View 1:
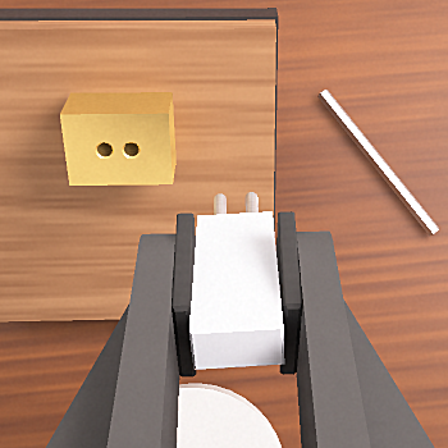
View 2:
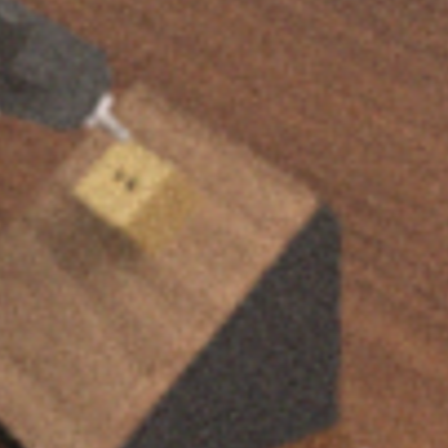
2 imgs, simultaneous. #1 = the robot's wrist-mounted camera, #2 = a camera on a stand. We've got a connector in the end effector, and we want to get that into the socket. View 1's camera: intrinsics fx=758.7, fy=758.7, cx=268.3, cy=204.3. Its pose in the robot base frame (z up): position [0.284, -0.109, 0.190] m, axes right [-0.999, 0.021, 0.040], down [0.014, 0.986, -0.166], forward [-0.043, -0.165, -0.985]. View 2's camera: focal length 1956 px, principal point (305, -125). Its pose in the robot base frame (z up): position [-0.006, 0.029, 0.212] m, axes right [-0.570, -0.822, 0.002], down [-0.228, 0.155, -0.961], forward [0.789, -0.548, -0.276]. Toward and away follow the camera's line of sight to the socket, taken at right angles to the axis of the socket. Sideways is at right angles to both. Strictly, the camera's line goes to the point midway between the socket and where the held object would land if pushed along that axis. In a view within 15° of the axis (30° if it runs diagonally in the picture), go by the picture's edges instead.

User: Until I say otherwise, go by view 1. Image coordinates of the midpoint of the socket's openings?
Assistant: (117, 150)
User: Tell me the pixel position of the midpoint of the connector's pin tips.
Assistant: (235, 198)
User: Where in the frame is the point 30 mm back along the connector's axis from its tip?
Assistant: (237, 312)
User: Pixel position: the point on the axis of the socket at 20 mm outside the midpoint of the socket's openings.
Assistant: (102, 201)
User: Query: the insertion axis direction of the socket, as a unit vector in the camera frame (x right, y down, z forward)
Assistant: [-0.04, -0.50, 0.87]
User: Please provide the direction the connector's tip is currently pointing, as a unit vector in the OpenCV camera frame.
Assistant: [-0.04, -0.50, 0.87]
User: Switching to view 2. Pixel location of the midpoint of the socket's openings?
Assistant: (122, 180)
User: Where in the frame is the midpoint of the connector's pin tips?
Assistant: (117, 136)
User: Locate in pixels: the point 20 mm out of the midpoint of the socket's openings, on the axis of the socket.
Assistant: (63, 122)
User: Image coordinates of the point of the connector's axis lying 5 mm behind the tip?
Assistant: (101, 120)
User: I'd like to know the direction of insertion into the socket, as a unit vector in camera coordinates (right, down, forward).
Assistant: [0.52, 0.65, 0.56]
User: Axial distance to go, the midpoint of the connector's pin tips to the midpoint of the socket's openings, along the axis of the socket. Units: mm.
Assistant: 25 mm
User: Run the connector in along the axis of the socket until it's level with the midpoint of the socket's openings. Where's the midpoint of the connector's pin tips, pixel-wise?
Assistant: (191, 210)
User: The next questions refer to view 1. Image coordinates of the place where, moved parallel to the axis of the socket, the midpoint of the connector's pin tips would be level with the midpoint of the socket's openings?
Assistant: (234, 135)
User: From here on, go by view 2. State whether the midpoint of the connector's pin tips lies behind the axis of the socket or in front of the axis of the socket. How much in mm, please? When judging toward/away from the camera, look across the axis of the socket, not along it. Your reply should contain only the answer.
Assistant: In front, 22 mm
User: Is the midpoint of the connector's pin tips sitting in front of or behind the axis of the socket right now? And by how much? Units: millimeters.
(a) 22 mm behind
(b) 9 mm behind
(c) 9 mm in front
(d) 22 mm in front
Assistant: d
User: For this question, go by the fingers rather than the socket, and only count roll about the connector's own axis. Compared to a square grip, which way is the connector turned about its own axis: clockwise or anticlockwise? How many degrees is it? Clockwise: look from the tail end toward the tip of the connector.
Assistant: Anticlockwise, 3 degrees
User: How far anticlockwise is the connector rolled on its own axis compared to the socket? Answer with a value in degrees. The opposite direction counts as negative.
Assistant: +3
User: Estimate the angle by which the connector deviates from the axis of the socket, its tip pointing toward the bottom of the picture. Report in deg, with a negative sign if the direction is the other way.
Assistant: 0
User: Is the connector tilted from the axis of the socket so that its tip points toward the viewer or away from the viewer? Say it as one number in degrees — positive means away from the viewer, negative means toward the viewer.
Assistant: 0
